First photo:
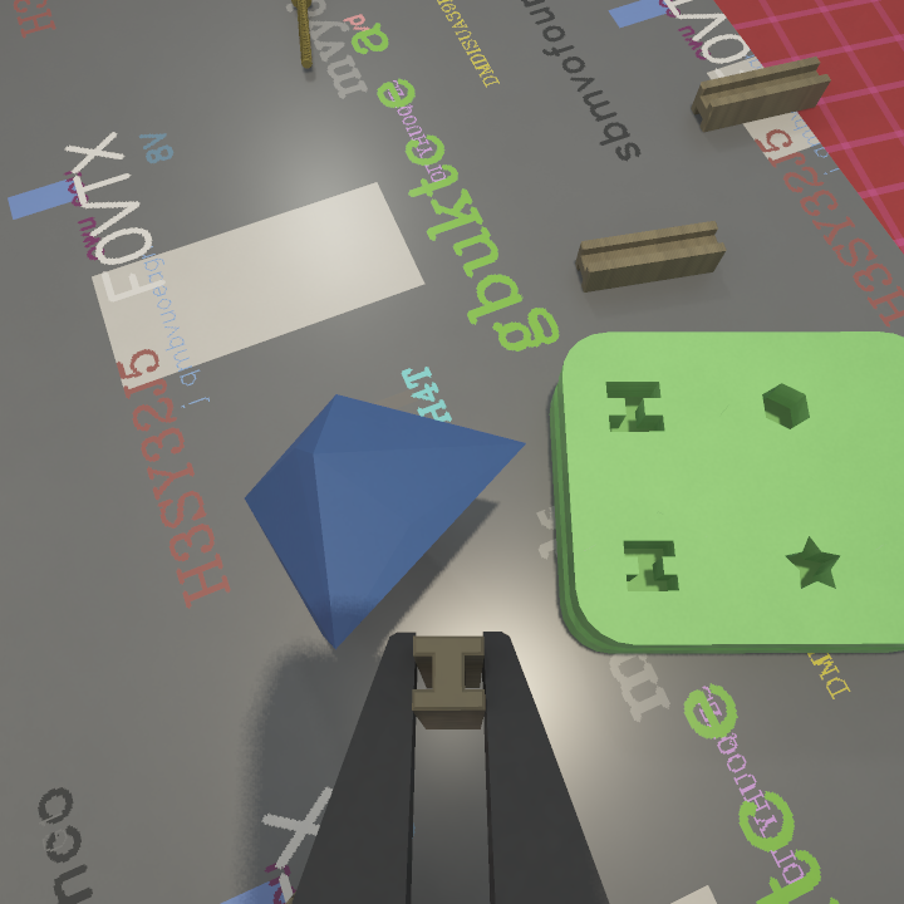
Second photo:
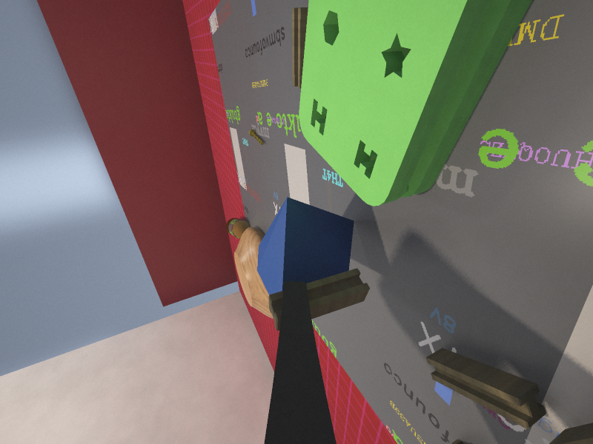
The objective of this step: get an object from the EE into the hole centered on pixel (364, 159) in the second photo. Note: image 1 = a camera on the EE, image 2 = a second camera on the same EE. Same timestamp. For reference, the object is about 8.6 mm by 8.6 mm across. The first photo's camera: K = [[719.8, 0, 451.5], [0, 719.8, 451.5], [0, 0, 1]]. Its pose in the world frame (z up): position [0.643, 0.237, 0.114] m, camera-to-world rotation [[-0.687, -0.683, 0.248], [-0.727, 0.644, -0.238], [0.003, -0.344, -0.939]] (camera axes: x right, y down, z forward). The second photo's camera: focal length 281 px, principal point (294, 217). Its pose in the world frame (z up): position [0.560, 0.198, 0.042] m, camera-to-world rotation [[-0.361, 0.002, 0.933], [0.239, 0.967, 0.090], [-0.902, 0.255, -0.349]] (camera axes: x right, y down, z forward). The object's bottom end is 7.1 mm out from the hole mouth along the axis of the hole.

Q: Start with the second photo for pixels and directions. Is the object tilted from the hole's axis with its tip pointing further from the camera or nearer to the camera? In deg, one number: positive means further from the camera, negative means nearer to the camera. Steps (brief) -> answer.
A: If it were straight, the object would be seen about 61° from end-on
It's seen about 64° from end-on
Its rear end leans 64 - 61 = 3° further from the camera, so its tip points nearer to the camera
Answer: -3

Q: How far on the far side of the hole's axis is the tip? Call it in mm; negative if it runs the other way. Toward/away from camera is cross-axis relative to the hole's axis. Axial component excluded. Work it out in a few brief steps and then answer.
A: The second photo: tip at (361, 284), hole at (364, 159)
The first photo: tip at (453, 701), hole at (650, 565)
Let g be the gap along the axis, d the offset away from the second photo's camera, and s the offset downward in the second photo
s ≈ 39.7 mm
In the second photo it looks 8.7 mm out along the axis: 0.8 g + 0.58 d - 0.15 s = 8.7
In the first photo it looks -1.4 mm across the axis (down is positive): -0.94 d + 0.34 s = -1.4
Solving: g = 6.8 mm, d = 15.8 mm
Answer: +15.8
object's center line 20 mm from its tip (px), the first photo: (450, 685)
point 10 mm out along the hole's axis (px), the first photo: (666, 553)
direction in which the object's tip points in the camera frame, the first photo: [0.02, 0.42, 0.91]
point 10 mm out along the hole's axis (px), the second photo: (338, 165)
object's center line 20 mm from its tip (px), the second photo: (309, 301)
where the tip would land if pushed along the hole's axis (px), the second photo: (377, 277)
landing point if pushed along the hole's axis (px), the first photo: (453, 702)

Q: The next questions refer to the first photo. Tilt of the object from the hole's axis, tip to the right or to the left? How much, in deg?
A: 1° right

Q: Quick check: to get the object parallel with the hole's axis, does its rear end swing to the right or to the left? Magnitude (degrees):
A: 1° right
